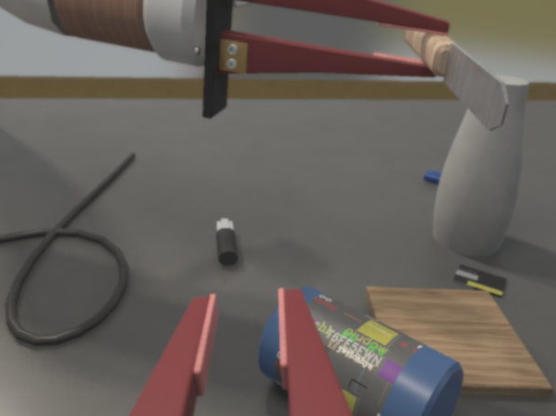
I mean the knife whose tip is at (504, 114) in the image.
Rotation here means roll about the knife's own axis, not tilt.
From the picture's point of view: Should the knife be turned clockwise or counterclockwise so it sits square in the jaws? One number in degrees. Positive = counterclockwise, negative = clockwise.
-2

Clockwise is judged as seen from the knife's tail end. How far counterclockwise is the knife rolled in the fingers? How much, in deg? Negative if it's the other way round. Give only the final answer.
-2
